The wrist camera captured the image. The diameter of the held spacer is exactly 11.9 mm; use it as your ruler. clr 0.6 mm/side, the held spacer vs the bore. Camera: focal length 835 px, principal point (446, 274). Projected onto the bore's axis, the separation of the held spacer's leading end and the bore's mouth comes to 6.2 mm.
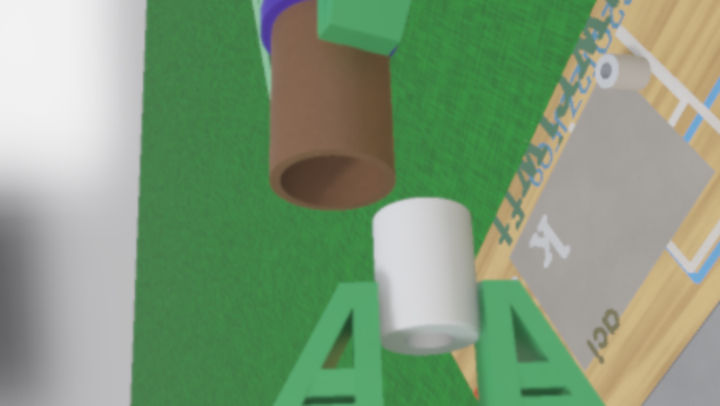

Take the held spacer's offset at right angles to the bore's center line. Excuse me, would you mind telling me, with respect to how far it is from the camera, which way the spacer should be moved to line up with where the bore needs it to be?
Farther from the camera
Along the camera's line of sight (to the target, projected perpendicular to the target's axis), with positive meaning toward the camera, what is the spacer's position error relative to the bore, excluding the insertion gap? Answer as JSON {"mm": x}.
{"mm": 0.8}
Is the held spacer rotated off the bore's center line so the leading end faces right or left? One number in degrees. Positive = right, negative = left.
0.0
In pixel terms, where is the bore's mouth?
(333, 182)
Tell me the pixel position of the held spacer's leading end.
(422, 220)
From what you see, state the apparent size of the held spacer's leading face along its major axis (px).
97 px
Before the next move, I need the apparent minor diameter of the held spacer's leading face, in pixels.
43 px
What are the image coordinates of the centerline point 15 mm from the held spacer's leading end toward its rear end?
(429, 338)
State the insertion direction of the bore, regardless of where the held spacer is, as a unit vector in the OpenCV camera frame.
[-0.07, -0.92, 0.38]
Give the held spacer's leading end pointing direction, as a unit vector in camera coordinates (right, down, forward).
[-0.07, -0.92, 0.38]
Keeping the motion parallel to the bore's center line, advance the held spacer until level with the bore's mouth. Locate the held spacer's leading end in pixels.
(419, 176)
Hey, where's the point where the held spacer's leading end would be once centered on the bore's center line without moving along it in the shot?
(334, 226)
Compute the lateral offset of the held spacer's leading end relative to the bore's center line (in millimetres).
10.7 mm
